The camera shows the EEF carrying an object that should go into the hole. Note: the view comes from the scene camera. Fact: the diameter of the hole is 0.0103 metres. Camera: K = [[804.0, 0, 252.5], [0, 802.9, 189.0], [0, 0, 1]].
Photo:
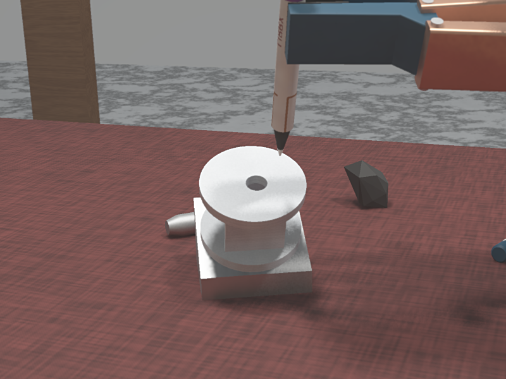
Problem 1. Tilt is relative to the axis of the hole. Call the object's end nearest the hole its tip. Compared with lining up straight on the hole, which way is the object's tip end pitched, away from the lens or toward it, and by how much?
Toward the lens, 3.6°
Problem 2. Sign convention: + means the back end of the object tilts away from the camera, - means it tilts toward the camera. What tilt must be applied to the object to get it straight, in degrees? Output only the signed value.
-3.6
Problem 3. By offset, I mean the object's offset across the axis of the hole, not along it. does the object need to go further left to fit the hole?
yes
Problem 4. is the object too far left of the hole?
no
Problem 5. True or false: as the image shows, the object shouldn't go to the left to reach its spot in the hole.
False
